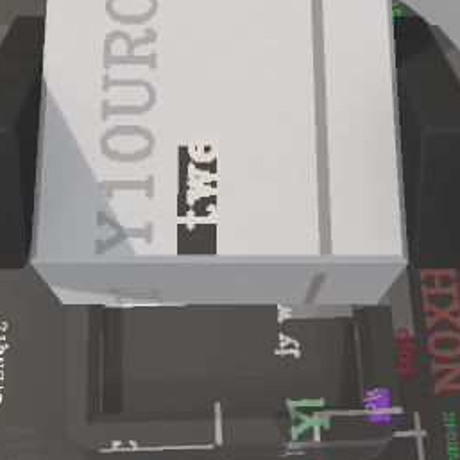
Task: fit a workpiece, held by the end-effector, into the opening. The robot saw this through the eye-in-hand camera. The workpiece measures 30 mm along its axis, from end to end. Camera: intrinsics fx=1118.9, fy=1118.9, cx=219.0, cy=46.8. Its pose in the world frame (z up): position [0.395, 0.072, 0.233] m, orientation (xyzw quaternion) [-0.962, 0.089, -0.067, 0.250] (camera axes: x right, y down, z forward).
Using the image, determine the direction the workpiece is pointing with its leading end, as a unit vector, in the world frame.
[0.11, 0.11, -0.99]
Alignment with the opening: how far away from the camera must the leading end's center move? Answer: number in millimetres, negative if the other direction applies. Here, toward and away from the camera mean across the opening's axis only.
-5
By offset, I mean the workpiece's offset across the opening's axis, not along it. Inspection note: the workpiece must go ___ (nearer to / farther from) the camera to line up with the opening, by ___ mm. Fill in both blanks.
Nearer to, 5 mm
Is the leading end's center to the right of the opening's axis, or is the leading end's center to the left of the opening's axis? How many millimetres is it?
1 mm left
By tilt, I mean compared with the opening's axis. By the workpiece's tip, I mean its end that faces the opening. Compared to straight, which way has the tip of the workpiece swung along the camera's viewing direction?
Away from the camera
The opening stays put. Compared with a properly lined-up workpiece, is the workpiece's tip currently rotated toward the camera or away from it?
The tip is rotated 7.3° away from the camera.
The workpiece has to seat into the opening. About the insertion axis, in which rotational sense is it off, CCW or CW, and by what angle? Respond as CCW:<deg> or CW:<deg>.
CW:2.0
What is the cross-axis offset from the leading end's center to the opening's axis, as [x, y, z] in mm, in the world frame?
[0.3, -5.5, 0.1]
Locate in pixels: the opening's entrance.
(227, 276)
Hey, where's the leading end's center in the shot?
(219, 154)
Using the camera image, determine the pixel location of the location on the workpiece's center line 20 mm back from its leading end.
(219, 110)
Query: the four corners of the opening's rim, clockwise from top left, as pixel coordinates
(103, 163), (342, 156), (366, 401), (98, 411)
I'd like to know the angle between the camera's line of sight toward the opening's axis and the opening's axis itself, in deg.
17.9
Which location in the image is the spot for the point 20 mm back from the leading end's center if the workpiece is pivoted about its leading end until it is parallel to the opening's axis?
(219, 92)
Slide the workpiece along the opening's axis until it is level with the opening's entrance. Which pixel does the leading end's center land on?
(219, 247)
